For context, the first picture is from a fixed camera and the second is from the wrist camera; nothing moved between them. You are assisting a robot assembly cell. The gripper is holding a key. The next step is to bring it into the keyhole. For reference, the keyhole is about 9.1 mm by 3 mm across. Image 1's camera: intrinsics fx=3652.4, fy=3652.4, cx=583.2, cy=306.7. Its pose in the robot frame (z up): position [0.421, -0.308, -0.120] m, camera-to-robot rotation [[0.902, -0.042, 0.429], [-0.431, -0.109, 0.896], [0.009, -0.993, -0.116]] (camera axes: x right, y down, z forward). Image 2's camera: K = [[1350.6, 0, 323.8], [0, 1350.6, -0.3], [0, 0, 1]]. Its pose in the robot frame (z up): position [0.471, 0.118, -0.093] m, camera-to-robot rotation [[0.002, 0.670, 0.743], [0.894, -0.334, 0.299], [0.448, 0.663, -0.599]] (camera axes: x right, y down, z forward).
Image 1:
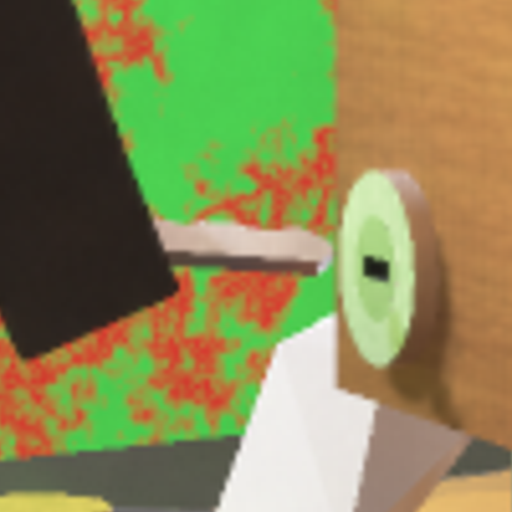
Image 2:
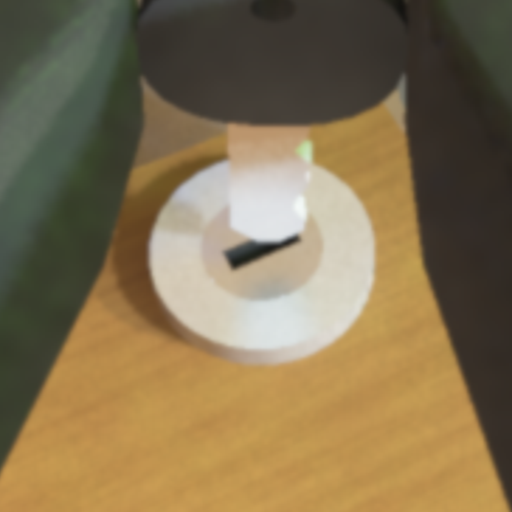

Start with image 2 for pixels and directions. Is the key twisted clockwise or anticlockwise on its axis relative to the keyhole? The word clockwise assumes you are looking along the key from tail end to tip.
clockwise
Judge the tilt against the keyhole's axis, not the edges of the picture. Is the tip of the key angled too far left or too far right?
Too far left
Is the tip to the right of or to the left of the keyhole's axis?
right
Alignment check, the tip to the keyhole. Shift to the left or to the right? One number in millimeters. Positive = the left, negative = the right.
+0.9
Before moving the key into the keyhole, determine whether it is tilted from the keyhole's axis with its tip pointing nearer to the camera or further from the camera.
further
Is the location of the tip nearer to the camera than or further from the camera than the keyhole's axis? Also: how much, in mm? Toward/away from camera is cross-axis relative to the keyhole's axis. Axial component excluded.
nearer, 2.2 mm
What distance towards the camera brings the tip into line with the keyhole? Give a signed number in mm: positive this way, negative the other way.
-2.2
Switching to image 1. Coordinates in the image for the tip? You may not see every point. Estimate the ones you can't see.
x=329, y=253
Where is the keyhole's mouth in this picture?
x=375, y=268
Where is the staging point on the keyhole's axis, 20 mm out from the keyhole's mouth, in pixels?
x=237, y=274
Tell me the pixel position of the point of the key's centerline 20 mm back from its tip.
x=190, y=243
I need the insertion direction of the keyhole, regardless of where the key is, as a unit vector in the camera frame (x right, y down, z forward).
[0.90, -0.04, 0.43]
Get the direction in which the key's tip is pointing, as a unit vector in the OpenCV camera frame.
[0.90, 0.06, 0.44]
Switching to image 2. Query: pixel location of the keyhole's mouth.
x=262, y=246
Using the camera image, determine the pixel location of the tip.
x=268, y=230
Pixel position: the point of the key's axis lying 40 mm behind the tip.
x=273, y=26
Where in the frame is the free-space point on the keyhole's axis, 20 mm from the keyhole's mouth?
x=255, y=147
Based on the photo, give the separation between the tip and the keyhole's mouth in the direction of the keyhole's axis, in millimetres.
6.7 mm
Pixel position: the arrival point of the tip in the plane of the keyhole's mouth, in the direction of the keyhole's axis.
x=270, y=261
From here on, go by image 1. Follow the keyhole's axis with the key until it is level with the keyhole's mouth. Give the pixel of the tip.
x=375, y=251
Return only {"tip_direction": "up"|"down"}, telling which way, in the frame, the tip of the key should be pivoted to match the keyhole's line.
{"tip_direction": "up"}
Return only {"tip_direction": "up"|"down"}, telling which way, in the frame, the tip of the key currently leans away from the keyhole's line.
{"tip_direction": "down"}
